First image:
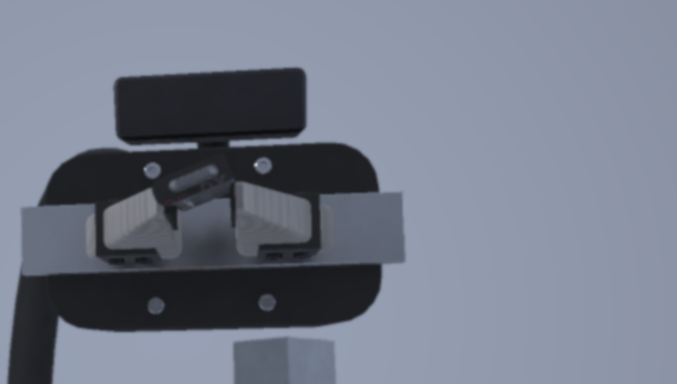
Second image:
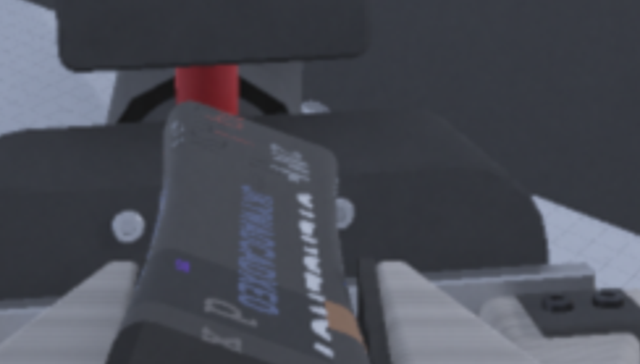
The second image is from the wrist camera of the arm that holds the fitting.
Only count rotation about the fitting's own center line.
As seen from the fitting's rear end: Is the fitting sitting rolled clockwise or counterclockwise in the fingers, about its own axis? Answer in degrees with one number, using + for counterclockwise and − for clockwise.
-20
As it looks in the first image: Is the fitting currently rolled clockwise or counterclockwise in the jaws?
counterclockwise
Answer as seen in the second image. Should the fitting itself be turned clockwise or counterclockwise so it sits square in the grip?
counterclockwise
